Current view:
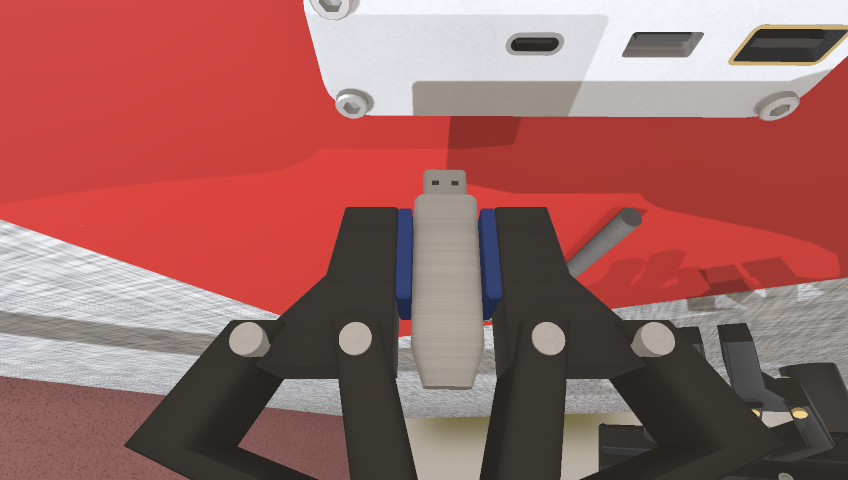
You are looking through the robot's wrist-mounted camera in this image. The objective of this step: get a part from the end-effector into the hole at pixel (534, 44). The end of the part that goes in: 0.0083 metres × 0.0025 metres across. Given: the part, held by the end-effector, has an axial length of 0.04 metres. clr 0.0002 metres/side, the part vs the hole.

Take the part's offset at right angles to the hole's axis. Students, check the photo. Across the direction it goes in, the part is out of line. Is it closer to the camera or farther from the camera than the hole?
Farther

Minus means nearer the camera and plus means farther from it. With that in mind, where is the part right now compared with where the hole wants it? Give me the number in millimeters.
+11.8 mm

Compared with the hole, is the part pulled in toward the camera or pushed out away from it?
Pushed out

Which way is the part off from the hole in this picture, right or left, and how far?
Left, 18.9 mm

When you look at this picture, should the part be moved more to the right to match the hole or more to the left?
right
